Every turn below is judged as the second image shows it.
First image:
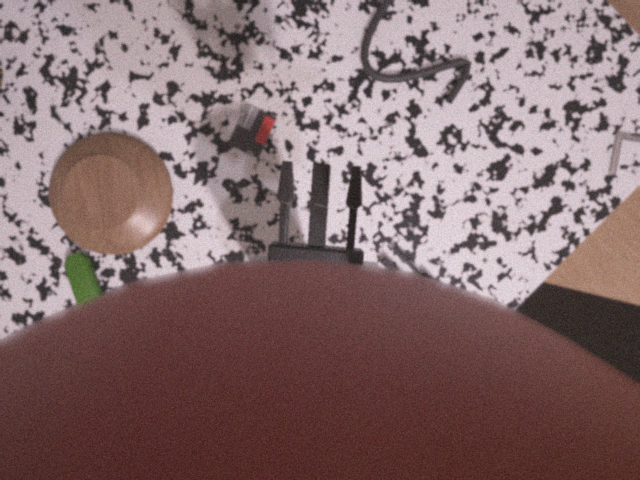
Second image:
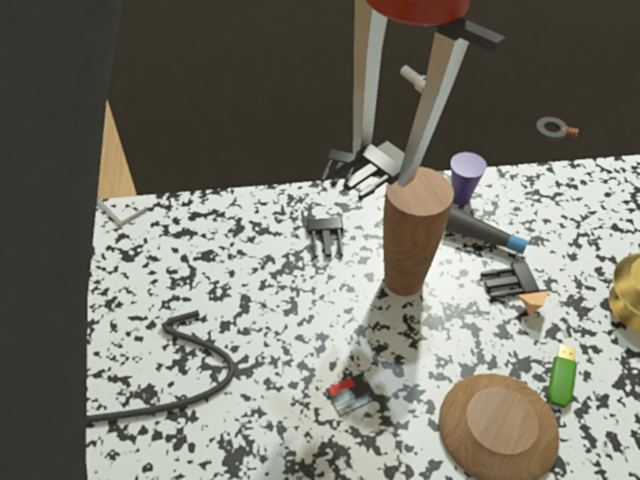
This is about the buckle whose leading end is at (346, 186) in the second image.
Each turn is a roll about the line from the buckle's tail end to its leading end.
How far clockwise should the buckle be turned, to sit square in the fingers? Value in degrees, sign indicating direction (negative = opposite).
-6
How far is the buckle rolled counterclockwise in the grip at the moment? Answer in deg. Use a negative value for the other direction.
-6
